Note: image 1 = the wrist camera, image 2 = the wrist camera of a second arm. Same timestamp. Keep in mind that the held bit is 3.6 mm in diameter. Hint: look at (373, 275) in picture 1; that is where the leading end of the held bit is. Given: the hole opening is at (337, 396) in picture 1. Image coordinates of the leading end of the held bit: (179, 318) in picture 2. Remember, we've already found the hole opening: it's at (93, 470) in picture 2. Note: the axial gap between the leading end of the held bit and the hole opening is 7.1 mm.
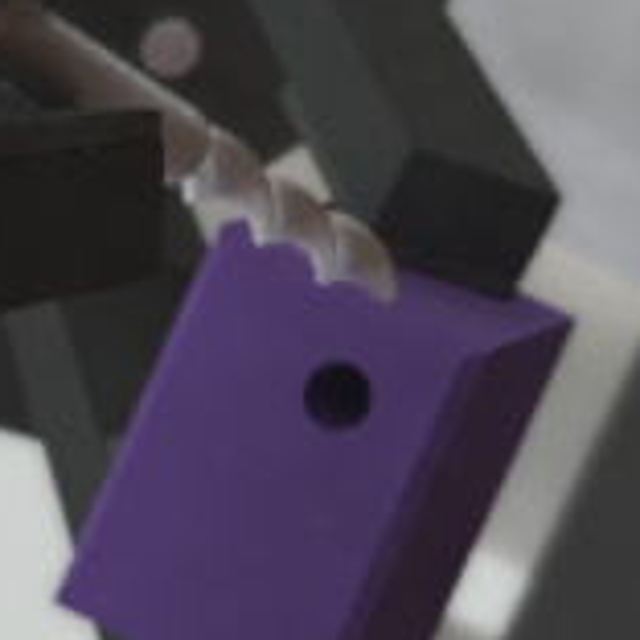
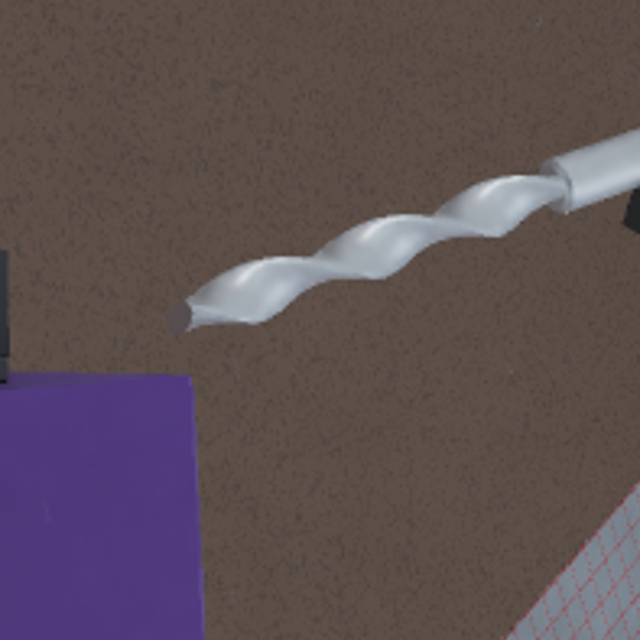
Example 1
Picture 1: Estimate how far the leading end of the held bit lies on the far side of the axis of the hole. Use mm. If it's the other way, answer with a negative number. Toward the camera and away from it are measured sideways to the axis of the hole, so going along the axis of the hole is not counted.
-6.0

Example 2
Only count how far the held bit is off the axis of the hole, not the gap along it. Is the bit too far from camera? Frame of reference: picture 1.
No

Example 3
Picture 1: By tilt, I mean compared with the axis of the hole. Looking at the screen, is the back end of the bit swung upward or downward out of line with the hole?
upward

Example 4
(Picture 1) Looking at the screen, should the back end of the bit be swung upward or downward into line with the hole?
downward
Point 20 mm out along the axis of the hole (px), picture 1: (202, 443)
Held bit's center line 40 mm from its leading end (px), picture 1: (63, 74)
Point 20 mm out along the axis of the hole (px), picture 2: (368, 440)
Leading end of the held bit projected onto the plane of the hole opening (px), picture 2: (76, 325)
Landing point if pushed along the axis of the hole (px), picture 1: (415, 264)
